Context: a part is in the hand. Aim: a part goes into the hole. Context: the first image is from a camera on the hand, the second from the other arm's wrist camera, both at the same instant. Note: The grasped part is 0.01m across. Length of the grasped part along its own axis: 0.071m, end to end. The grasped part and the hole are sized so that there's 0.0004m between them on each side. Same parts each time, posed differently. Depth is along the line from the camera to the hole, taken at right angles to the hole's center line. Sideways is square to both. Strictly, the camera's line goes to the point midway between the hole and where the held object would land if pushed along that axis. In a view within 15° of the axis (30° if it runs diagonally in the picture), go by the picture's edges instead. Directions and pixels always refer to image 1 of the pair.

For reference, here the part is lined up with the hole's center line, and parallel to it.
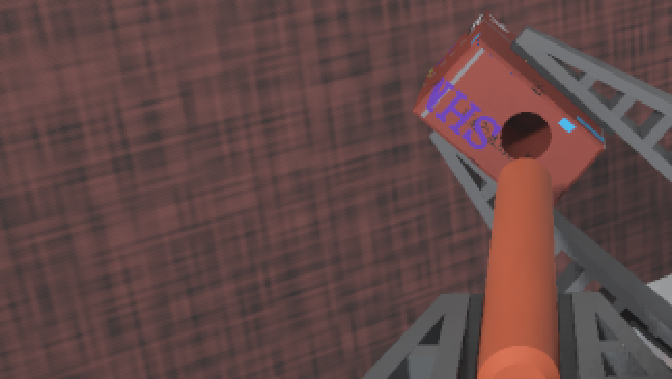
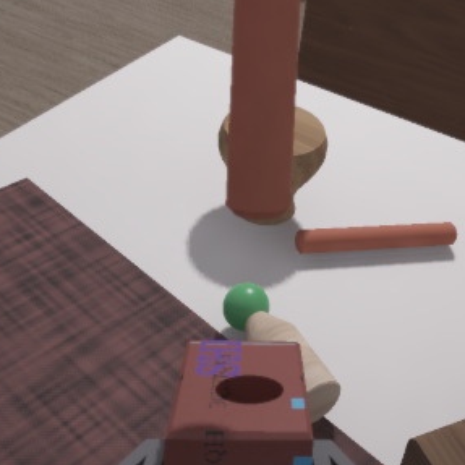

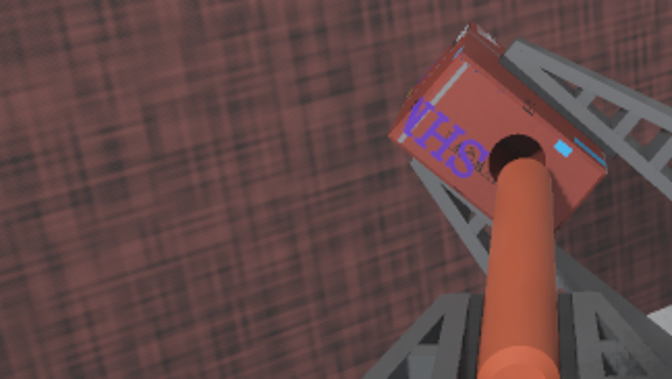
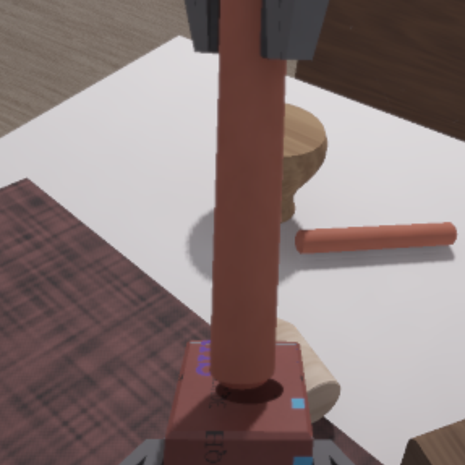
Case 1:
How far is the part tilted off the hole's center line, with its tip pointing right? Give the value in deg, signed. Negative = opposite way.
0.0
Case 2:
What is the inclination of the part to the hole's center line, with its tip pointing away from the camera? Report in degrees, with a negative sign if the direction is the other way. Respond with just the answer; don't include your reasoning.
-0.7
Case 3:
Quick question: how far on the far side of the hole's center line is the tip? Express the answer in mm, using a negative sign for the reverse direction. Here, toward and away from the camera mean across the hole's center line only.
+2.8
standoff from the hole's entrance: 2.9 mm

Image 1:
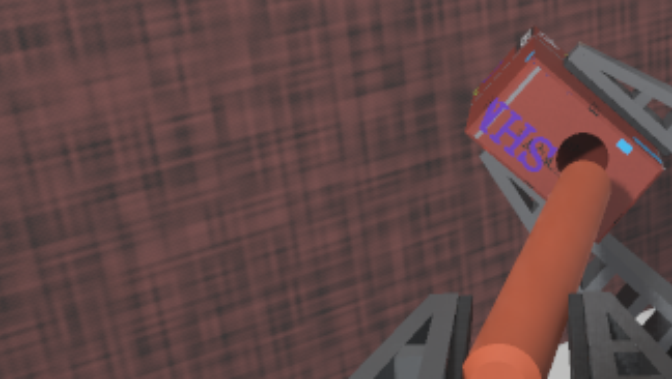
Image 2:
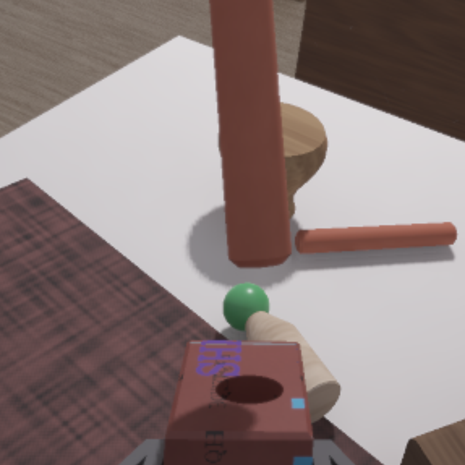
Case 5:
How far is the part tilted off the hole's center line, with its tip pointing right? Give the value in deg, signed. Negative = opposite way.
+10.7
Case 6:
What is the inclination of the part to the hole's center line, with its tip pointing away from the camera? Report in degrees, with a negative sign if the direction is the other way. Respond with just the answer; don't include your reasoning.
+2.0
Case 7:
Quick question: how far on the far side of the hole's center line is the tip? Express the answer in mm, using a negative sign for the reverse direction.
-1.5
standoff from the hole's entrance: 19.7 mm

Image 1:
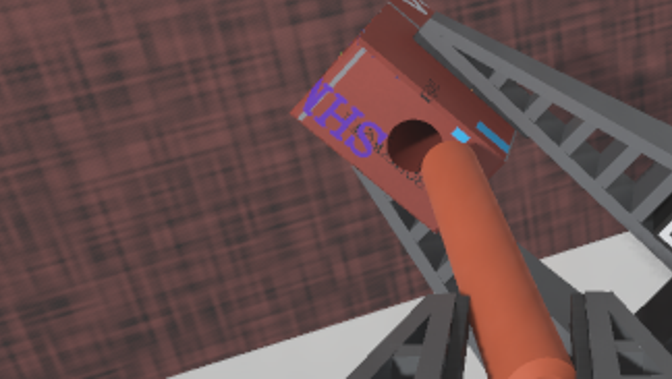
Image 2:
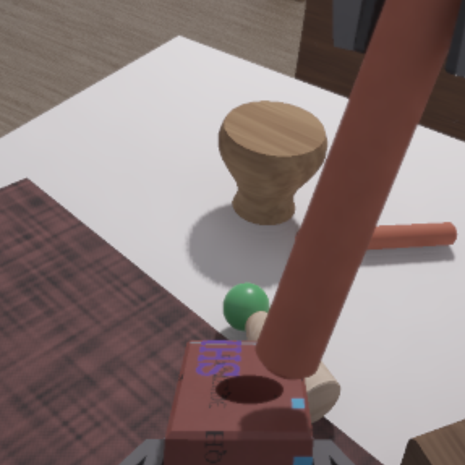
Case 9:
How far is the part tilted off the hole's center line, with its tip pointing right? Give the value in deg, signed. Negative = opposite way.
-17.2
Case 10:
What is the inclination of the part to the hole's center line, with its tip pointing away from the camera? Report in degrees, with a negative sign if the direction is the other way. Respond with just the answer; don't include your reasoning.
+11.6
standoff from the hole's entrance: 6.6 mm

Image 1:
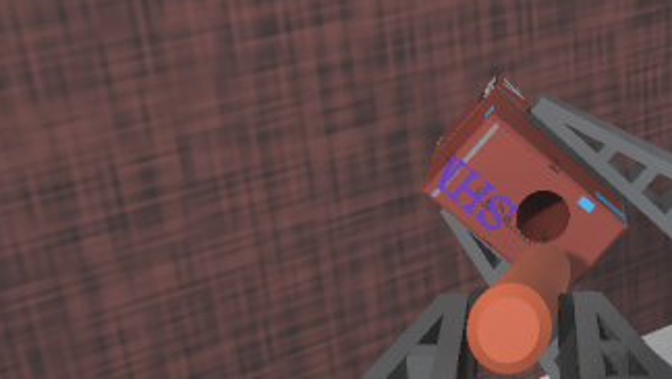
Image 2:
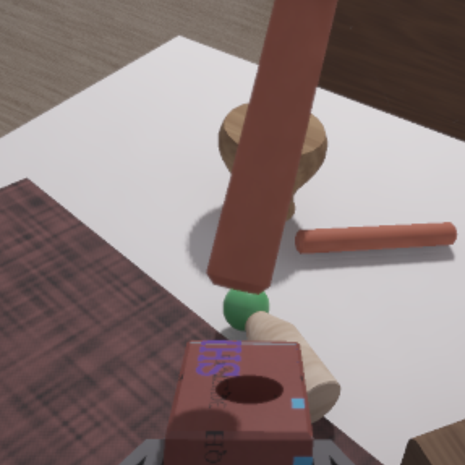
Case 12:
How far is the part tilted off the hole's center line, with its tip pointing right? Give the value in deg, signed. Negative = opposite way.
+3.4
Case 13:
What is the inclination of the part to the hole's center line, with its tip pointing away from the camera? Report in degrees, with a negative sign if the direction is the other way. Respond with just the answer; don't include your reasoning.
+18.8
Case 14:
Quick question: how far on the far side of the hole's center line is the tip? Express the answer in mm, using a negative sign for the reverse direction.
+3.8
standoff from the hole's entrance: 16.8 mm

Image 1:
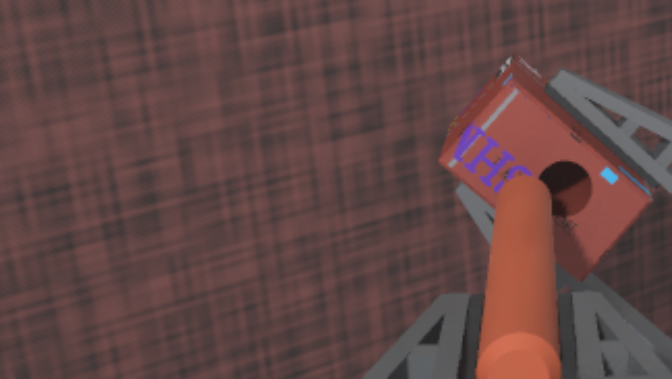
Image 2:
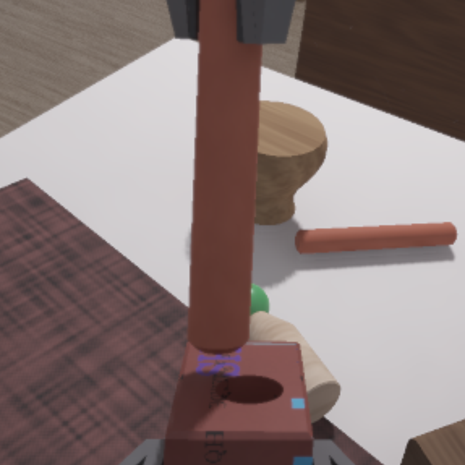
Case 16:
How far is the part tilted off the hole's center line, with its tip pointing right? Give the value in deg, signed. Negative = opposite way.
0.0
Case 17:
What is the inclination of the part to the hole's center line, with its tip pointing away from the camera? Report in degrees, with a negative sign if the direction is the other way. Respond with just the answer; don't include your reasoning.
0.0
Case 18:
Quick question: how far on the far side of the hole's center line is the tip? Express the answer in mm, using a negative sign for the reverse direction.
+0.2
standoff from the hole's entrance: 4.9 mm
